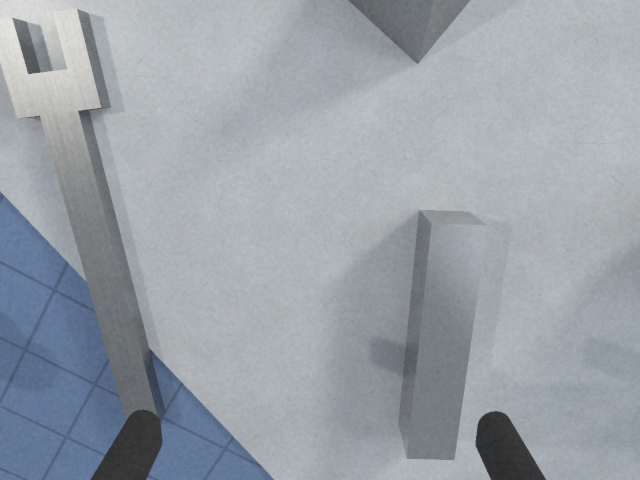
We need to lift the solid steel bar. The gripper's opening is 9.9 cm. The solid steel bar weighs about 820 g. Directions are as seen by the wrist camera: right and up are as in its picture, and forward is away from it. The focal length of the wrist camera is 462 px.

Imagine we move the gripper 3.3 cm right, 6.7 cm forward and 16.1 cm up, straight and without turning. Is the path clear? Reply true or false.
true

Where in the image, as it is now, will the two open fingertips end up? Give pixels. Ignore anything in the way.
(282, 21) and (496, 22)

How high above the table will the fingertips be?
0.6 cm

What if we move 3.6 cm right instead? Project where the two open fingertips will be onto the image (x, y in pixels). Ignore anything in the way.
(277, 428) and (588, 429)

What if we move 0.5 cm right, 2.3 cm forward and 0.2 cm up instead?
(199, 398) and (468, 399)

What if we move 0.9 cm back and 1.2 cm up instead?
(153, 399) and (484, 401)

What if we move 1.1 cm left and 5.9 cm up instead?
(130, 242) and (440, 243)
